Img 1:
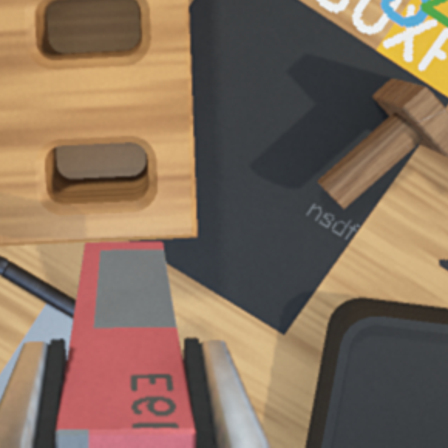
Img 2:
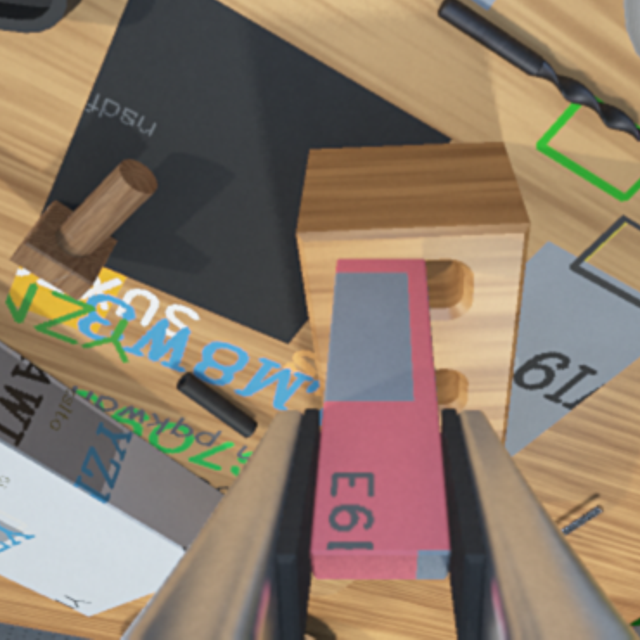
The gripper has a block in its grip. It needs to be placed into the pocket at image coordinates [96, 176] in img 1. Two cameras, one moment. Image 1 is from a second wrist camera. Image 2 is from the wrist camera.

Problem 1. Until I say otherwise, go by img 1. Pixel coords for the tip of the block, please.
[123, 256]
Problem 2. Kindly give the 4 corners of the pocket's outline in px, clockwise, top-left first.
[42, 148], [147, 143], [150, 203], [46, 208]
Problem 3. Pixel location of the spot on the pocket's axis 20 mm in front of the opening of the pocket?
[90, 207]
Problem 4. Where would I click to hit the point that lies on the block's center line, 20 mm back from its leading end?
[124, 307]
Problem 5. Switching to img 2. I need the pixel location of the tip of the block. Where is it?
[380, 271]
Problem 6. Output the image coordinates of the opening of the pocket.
[409, 292]
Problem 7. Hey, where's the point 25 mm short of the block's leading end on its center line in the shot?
[380, 380]
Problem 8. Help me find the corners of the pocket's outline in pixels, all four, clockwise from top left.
[351, 269], [465, 265], [463, 313], [356, 317]
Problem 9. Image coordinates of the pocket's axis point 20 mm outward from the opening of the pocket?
[414, 367]
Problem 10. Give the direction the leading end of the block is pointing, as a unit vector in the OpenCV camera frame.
[0.00, -0.59, 0.81]
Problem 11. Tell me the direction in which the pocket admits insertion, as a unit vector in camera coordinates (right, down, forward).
[-0.01, -0.59, 0.81]
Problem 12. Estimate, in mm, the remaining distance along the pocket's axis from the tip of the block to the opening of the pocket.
9.6 mm
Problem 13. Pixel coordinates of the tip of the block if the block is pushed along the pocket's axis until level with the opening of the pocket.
[380, 238]
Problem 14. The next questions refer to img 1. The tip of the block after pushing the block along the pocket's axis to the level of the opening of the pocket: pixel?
[123, 237]
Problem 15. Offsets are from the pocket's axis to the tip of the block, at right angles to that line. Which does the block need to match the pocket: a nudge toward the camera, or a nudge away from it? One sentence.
It needs a nudge toward the camera.
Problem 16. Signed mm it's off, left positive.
-7.0 mm
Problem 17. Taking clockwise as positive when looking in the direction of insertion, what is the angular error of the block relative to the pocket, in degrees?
2.6°
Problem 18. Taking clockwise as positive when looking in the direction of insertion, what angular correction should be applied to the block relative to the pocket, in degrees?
-2.6°
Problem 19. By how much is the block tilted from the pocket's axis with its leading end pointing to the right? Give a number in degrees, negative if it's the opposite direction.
-0.6
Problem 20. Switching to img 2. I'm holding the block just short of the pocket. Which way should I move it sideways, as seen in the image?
Right.
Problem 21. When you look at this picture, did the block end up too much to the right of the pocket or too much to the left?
left
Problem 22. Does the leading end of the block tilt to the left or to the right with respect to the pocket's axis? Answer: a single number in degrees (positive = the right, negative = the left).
0.5
